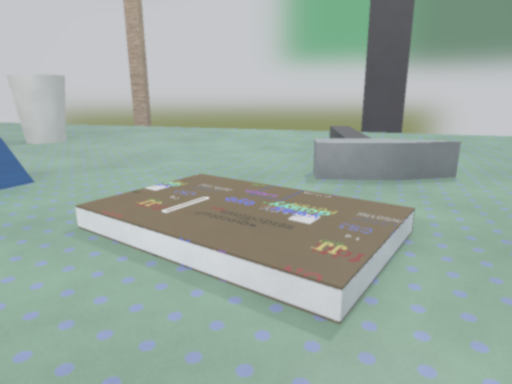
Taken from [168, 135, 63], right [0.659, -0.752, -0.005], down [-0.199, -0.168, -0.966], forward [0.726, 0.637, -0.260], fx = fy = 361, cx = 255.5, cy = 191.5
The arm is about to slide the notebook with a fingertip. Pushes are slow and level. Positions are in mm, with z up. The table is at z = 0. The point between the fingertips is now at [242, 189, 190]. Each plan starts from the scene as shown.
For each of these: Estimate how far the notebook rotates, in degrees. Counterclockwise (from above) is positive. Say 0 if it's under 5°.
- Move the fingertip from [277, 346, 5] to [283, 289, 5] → 0
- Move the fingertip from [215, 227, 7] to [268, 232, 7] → 9
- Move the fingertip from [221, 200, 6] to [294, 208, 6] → 31
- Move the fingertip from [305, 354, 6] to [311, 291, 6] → -12
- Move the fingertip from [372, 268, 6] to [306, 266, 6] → 10
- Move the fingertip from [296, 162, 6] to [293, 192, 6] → 0
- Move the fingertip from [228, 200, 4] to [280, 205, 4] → 23
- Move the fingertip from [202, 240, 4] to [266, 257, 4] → -14
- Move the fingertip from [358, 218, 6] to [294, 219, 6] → -27
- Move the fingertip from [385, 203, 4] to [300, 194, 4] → -25
